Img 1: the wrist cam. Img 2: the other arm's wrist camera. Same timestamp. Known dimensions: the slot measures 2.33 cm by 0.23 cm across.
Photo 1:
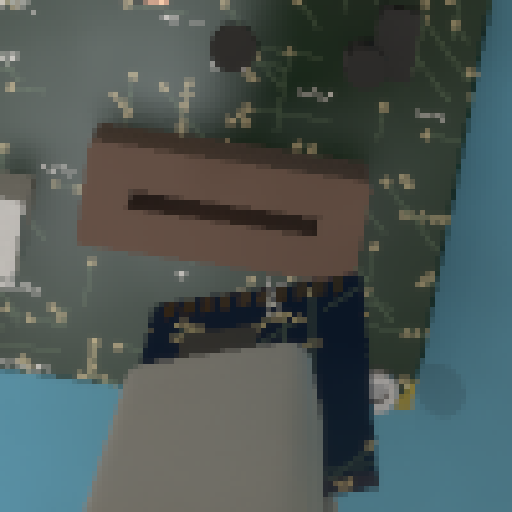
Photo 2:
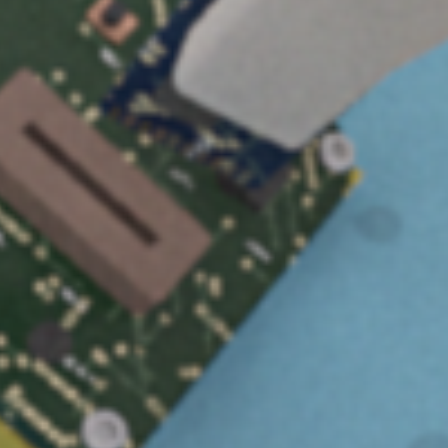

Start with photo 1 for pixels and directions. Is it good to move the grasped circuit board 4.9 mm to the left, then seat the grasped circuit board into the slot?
Not yet. Swing the grasped circuit board's rear end 2° nearer to the camera, pivoting on its leading end. Twist it 19° clockwise, as seen from its rear end. Then make that move, and push it straight in.
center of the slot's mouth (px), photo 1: [222, 213]
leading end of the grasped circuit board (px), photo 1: [258, 294]
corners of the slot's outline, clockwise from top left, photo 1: [129, 190], [319, 218], [315, 236], [126, 208]
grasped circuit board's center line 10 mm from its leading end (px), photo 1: [255, 340]
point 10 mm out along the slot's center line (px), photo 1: [218, 246]
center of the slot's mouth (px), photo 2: [91, 185]
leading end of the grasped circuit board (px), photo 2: [178, 147]
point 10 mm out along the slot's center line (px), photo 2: [116, 157]
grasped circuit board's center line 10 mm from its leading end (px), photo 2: [206, 118]
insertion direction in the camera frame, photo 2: [-0.46, 0.30, 0.84]
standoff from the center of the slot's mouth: 22.0 mm
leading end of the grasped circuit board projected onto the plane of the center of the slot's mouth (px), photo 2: [119, 208]
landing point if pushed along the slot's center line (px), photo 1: [263, 217]
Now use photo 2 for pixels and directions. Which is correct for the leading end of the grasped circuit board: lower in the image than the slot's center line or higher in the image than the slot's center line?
lower
